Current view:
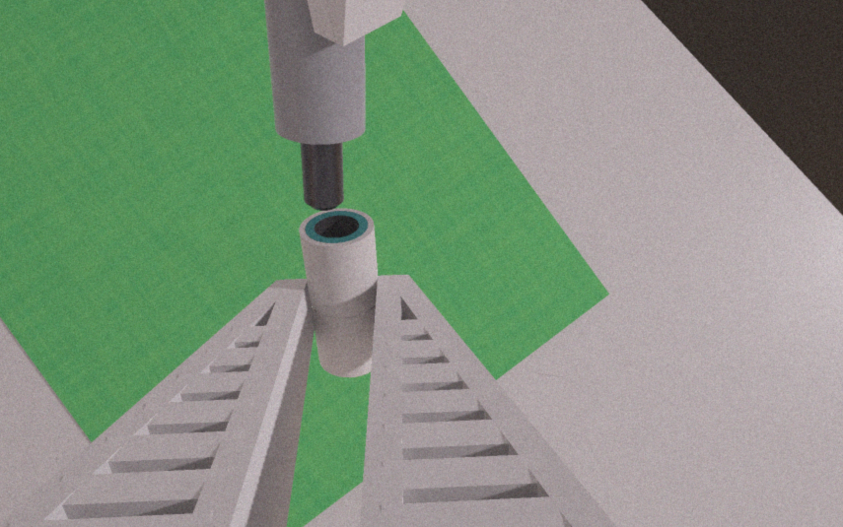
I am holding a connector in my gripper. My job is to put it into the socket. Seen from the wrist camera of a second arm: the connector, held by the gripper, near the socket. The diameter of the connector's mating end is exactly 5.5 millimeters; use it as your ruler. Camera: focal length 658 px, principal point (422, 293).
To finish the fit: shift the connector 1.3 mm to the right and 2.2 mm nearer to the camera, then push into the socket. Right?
No. Swing the connector's rear end 4° to the left, pivoting on its tip. Then make that move, and slide it straight in.
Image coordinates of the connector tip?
(324, 204)
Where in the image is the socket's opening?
(336, 226)
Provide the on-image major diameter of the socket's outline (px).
45 px
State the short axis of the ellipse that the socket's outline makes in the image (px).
23 px
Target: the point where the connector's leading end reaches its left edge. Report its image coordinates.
(310, 204)
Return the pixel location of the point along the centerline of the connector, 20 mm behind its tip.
(317, 55)
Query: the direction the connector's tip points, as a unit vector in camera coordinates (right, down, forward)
[-0.04, 0.83, 0.56]
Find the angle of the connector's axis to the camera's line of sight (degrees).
63°
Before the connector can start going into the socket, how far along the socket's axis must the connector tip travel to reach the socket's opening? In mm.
2.4 mm
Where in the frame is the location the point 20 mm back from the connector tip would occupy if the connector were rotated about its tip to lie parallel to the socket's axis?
(305, 57)
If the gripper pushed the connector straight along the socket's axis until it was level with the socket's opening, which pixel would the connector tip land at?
(326, 219)
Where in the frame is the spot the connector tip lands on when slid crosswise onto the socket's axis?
(334, 211)
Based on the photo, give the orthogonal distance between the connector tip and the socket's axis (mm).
2.6 mm
